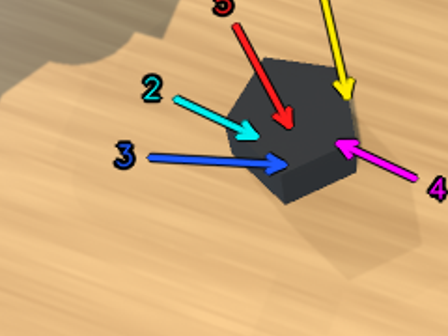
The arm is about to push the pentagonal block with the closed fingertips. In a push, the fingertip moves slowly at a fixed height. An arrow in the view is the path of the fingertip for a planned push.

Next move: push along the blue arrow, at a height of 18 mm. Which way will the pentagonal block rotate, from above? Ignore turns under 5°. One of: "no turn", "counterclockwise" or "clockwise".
counterclockwise
